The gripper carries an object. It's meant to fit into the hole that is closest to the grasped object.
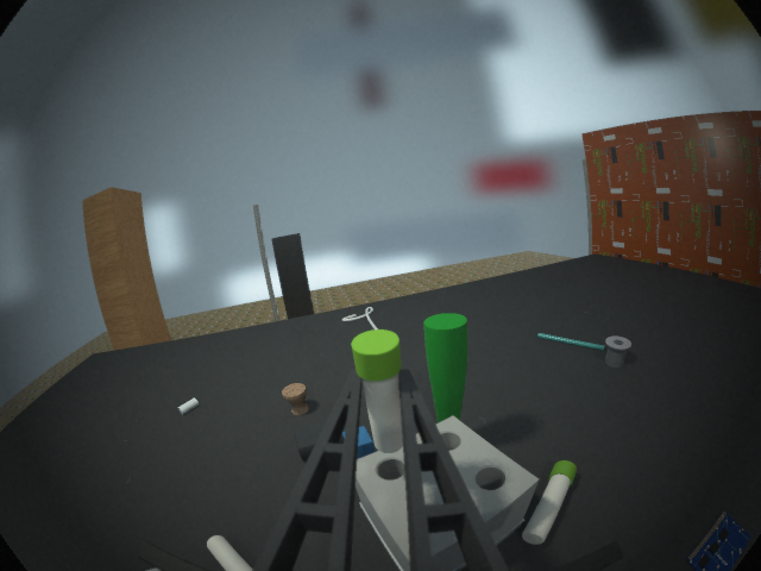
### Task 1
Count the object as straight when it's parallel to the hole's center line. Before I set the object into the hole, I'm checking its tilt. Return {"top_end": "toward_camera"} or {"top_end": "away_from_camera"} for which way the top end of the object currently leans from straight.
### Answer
{"top_end": "toward_camera"}
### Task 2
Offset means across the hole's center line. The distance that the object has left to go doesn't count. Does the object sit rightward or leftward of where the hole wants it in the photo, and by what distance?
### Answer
Rightward, 1.6 mm
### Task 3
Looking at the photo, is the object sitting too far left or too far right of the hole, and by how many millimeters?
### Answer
Too far right, 1.6 mm
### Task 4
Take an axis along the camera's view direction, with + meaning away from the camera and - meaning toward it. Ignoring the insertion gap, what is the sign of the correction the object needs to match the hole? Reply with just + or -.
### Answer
+
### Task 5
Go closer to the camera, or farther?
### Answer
Farther.
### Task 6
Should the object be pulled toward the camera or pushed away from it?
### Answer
pushed
